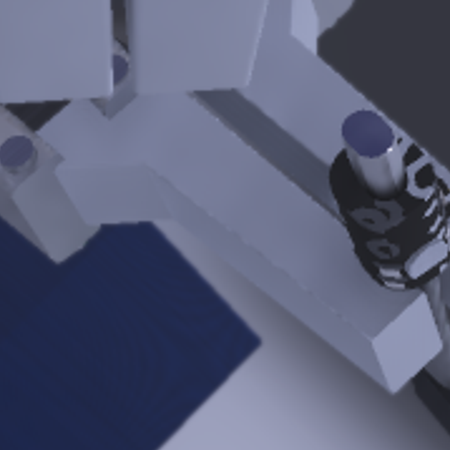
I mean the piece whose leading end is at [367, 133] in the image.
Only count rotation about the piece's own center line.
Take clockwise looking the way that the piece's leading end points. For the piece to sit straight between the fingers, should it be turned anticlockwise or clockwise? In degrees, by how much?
Clockwise, 8 degrees
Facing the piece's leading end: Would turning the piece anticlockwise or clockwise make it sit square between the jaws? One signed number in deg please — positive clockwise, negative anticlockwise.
-8
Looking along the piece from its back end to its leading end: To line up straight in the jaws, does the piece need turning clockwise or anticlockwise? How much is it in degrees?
Clockwise, 8 degrees
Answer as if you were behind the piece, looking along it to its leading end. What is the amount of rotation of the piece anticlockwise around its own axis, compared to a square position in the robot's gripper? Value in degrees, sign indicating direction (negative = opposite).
8
